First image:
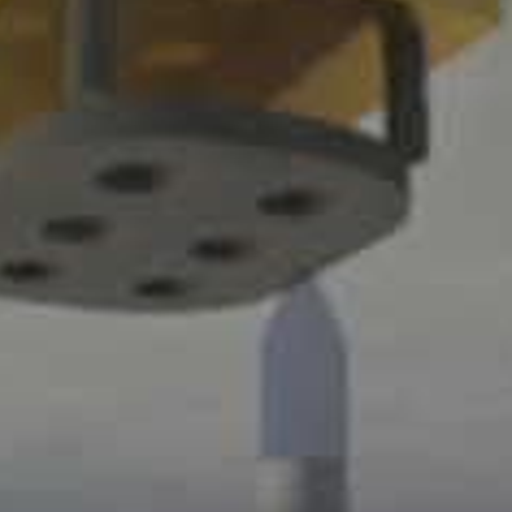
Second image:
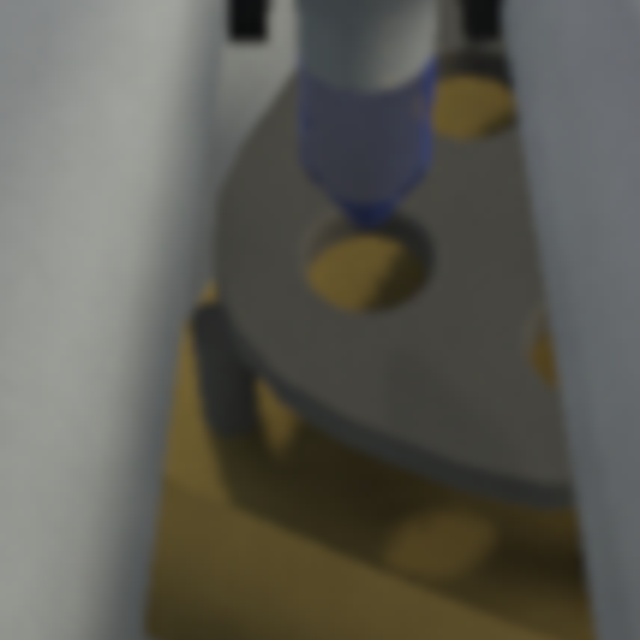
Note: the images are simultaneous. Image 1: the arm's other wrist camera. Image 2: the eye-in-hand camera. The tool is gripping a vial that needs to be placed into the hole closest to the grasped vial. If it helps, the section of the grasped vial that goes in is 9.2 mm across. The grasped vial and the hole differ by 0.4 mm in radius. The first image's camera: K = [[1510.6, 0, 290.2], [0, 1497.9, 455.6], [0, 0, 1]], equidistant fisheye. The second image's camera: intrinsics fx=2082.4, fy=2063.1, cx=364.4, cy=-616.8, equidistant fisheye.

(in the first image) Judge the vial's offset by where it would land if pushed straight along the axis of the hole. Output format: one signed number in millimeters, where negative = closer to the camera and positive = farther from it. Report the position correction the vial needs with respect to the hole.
2
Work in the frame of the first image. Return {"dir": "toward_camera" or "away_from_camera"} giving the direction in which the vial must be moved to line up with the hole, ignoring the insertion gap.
{"dir": "away_from_camera"}
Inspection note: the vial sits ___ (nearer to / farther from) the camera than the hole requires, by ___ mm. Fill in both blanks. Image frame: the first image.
Nearer to, 2 mm
